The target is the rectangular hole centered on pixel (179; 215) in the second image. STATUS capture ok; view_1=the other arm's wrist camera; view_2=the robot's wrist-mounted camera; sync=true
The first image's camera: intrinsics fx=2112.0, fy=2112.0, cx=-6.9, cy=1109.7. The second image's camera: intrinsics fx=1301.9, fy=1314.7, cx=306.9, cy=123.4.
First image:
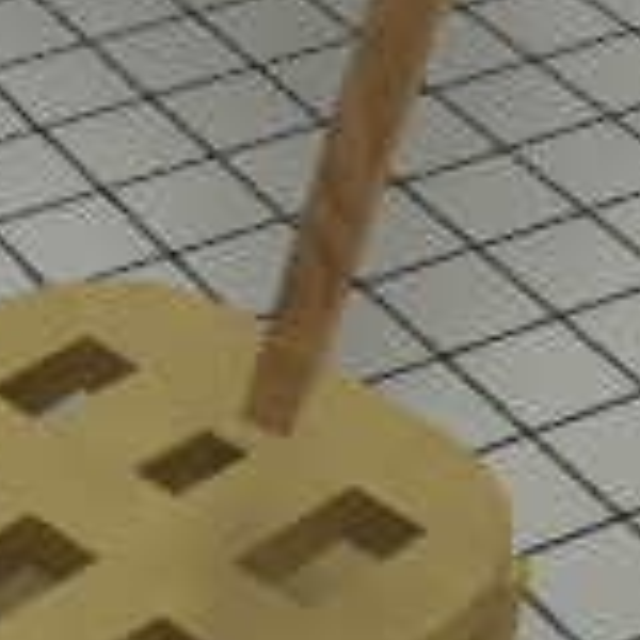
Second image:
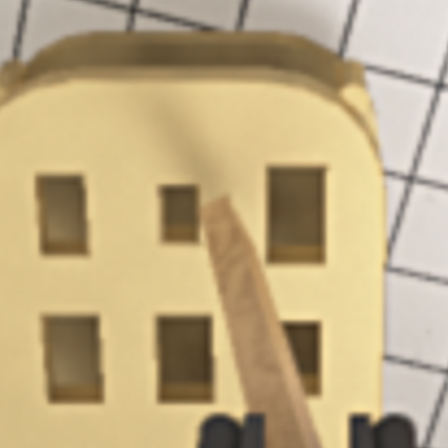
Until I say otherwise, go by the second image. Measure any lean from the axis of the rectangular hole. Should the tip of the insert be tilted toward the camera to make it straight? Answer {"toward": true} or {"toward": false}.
{"toward": true}
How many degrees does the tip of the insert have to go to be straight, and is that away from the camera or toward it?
5°, toward the camera
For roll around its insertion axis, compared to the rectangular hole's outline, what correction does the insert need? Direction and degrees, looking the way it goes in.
Clockwise 25°
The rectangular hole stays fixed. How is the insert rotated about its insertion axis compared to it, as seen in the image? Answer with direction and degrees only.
counterclockwise 25 degrees
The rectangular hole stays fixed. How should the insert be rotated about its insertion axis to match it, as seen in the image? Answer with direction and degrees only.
clockwise 25 degrees
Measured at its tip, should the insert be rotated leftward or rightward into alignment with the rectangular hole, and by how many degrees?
Rightward, 9°
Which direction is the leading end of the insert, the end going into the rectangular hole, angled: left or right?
left
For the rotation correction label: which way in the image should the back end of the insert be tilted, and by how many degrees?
Left, 9°
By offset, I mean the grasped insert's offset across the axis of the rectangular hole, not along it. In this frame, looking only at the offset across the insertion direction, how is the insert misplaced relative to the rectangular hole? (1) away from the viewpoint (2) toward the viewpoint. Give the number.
2
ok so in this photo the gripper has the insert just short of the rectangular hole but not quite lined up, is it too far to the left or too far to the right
too far to the right
